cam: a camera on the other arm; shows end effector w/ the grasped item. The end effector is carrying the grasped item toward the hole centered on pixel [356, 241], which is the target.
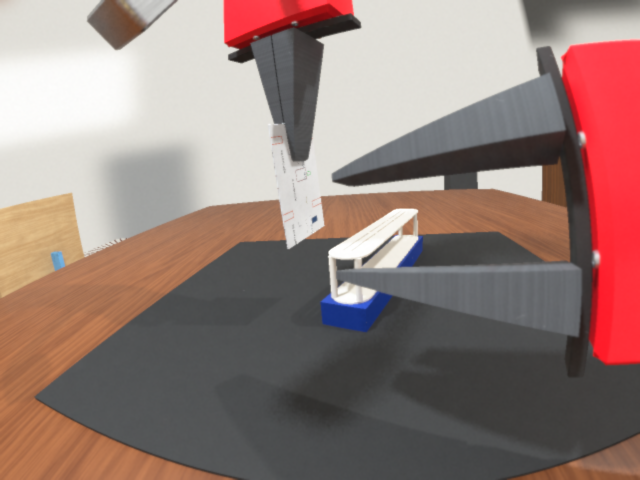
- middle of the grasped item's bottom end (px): [307, 236]
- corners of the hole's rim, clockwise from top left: [341, 250], [367, 233], [369, 233], [344, 250]
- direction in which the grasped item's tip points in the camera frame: [0.13, 0.94, 0.32]
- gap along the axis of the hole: 10 mm
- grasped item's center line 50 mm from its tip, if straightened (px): [301, 171]
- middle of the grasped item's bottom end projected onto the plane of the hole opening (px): [308, 249]
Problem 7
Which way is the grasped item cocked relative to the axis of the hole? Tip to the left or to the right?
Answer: right
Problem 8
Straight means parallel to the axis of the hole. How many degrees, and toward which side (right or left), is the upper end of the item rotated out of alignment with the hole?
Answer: 3° to the left
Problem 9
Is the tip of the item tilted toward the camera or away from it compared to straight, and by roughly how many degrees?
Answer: Away from the camera, 5°
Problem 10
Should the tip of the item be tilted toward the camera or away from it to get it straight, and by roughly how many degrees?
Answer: Toward the camera, 5°
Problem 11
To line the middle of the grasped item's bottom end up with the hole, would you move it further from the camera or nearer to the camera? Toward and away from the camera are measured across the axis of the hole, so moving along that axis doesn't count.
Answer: further
